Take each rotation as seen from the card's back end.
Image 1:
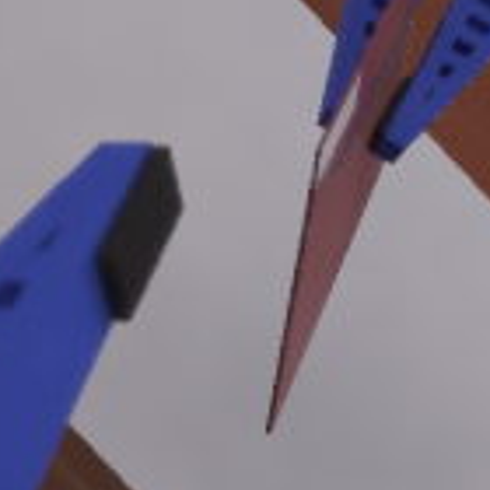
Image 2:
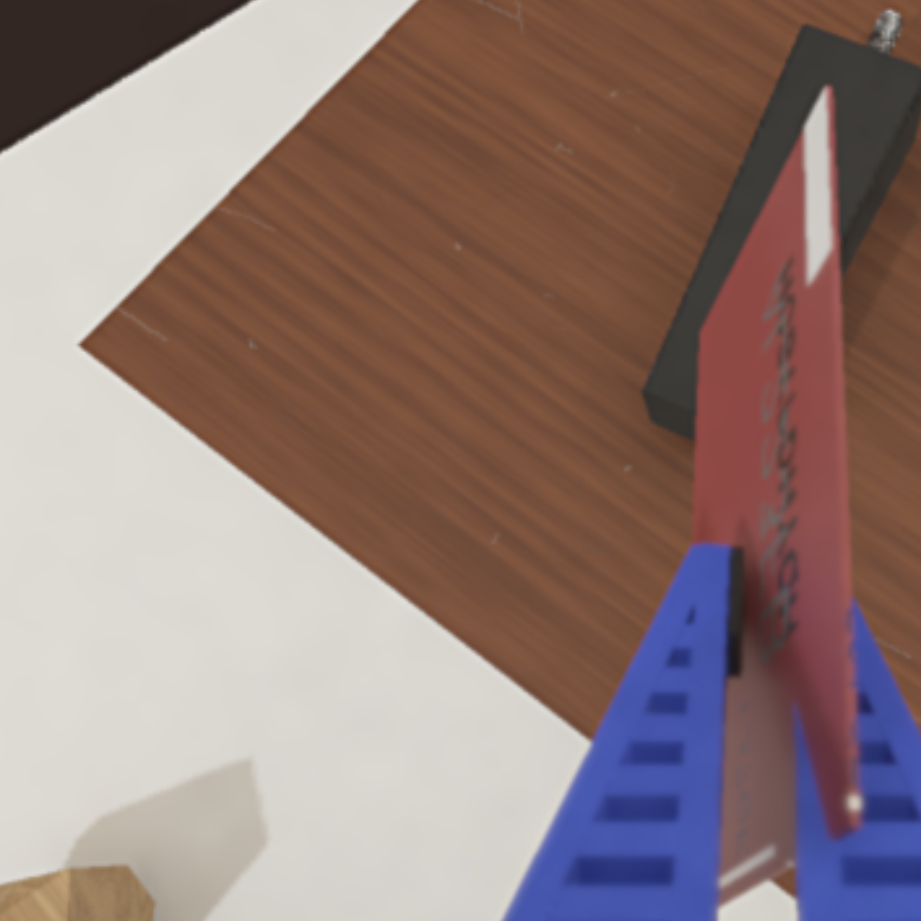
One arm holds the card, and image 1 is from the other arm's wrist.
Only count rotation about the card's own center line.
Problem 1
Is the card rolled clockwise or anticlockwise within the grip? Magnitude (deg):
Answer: clockwise, 18°
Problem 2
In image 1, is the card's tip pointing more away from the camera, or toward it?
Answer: toward
